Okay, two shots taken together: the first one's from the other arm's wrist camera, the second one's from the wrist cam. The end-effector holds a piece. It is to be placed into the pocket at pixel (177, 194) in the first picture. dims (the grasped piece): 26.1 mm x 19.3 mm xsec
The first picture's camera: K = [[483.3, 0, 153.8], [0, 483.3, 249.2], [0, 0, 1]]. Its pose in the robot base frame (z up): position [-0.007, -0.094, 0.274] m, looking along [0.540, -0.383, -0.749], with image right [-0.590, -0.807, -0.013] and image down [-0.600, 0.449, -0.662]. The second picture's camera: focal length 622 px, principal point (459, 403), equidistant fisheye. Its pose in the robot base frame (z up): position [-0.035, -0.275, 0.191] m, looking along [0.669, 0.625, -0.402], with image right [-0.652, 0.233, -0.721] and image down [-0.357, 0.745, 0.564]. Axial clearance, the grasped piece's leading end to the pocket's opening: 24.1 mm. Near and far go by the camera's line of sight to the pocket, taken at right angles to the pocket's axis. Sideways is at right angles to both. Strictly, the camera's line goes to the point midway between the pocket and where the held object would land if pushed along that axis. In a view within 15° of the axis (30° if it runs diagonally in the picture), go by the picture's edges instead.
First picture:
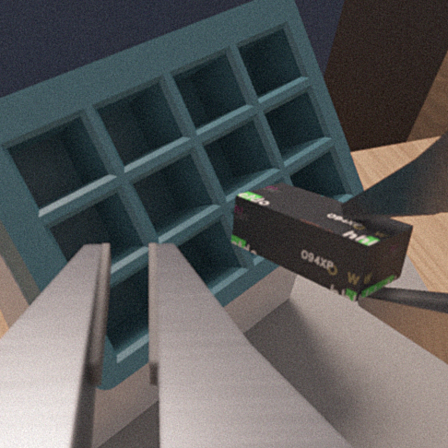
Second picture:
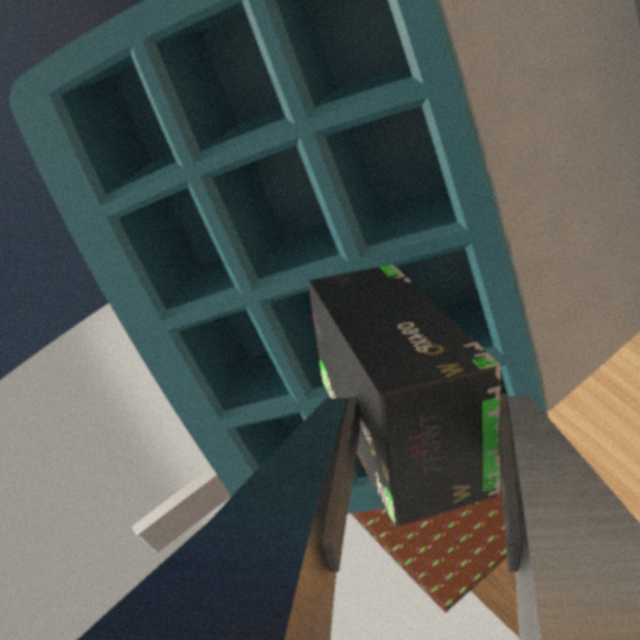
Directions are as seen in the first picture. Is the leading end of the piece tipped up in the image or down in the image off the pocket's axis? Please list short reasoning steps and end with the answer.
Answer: Leading end at (256, 211)
50 mm back along its center line: (373, 258)
If it were straight, that would be at (363, 198)
The difference has a component of 62.9 px down in the image
At about 3.2 px/mm, that's 62.9 / 3.2 = 19.7 mm
Its rear end leans asin(19.7 / 50) = 23° that way, so its leading end points up in the image
=> up
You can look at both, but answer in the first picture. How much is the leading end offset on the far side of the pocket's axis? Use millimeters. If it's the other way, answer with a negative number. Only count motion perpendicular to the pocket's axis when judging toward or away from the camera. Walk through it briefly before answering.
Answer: The first picture: leading end at (256, 211), pocket at (177, 194)
The second picture: leading end at (356, 324), pocket at (328, 340)
Let g be the gap along the axis, d the offset away from the first picture's camera, and s the offset downward in the first picture
s ≈ 12.2 mm
In the first picture it looks 29.0 mm out along the axis: 0.52 g + 0.86 d - 0.05 s = 29.0
In the second picture it looks -5.6 mm out along the axis: 0.56 g - 0.78 d - 0.27 s = -5.6
Solving: g = 23.8 mm, d = 20.0 mm
=> 20.0
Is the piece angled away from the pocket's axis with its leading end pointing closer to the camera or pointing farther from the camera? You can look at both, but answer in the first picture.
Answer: closer
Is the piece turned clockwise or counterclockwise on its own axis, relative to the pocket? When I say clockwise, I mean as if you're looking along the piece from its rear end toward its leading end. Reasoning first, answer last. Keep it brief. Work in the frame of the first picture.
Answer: Across its leading end, its midline runs from (253, 233) to (258, 189)
Matched to the pocket, that would run from (258, 230) to (254, 191)
So it's rolled about 15° clockwise
=> clockwise
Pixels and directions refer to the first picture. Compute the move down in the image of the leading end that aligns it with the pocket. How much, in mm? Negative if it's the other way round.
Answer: -12.2
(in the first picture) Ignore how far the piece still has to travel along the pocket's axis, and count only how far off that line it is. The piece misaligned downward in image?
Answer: Yes
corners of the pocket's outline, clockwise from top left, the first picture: (134, 183), (193, 152), (216, 204), (160, 237)
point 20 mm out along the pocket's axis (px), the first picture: (203, 188)
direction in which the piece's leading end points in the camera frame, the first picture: [-0.60, -0.36, 0.72]
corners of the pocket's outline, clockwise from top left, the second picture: (267, 305), (348, 282), (386, 374), (310, 393)
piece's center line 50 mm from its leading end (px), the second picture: (436, 437)
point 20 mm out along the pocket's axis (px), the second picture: (314, 382)
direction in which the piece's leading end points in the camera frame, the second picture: [-0.40, -0.47, 0.79]
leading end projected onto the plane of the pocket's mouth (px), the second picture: (369, 277)
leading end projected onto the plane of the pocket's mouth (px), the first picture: (220, 216)
